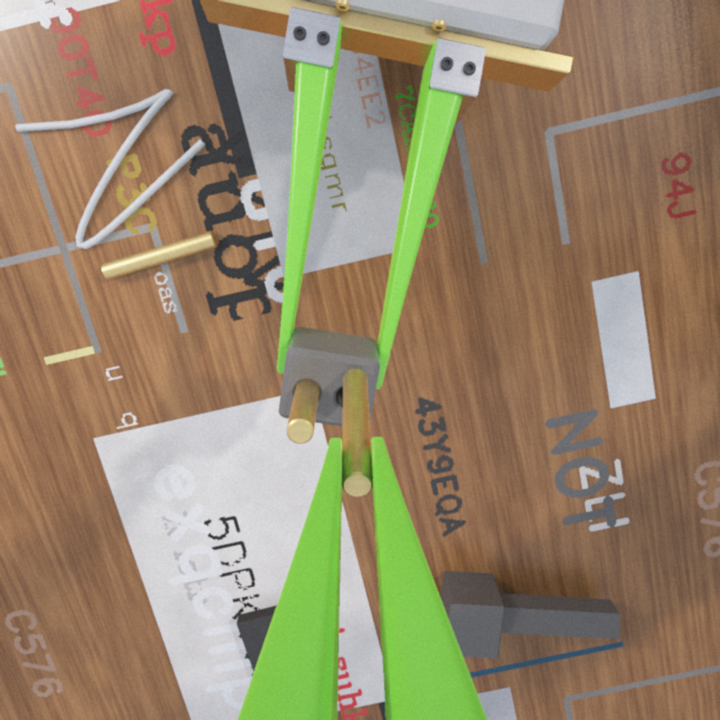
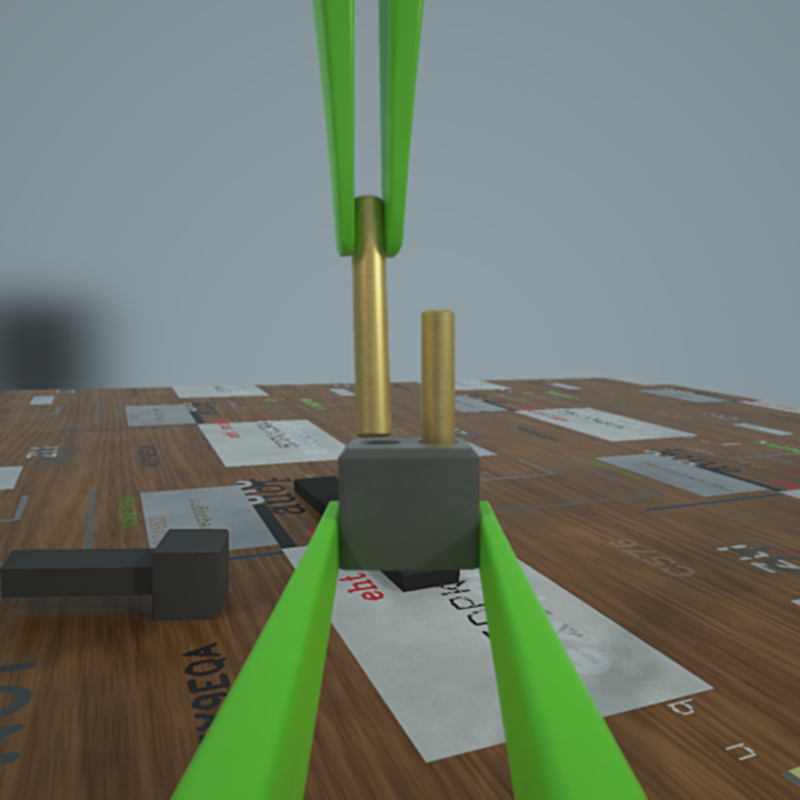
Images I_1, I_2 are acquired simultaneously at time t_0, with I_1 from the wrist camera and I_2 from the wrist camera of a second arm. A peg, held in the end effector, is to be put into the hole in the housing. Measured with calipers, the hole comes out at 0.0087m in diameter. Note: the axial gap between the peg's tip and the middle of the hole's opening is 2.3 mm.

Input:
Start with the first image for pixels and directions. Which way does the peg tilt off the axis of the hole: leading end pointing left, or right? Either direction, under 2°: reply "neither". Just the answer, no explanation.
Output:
neither
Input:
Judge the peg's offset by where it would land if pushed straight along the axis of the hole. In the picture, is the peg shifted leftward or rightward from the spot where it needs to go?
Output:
It's shifted rightward.
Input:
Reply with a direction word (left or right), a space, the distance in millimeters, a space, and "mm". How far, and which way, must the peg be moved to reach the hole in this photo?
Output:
left 3 mm
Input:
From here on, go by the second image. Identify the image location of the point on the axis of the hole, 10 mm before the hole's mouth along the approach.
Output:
[380, 401]
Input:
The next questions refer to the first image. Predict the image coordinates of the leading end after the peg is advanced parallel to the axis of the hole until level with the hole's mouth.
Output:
[355, 376]
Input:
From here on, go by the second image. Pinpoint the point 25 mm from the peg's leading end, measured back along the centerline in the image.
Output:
[370, 331]
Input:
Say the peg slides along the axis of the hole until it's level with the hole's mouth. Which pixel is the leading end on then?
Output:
[374, 446]
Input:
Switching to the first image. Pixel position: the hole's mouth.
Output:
[347, 398]
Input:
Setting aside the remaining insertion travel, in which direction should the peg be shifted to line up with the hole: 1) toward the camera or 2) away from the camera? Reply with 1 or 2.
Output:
2
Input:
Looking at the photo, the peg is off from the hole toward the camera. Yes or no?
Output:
Yes
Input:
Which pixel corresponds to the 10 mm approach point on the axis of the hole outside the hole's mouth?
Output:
[347, 409]
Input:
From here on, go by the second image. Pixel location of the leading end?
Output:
[374, 436]
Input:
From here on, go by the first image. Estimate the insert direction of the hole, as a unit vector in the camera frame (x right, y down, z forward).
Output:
[-0.02, -0.32, 0.95]
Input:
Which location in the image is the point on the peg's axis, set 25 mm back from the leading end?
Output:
[356, 418]
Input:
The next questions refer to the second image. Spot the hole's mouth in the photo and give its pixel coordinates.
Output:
[380, 442]
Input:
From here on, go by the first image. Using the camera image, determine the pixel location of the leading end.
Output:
[355, 378]
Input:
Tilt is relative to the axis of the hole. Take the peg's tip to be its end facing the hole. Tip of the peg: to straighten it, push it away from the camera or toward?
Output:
Away
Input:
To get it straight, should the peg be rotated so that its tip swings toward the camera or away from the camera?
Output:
Away from the camera
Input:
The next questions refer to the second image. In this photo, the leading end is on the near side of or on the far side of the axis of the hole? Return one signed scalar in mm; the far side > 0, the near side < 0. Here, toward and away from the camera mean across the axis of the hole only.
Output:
-8
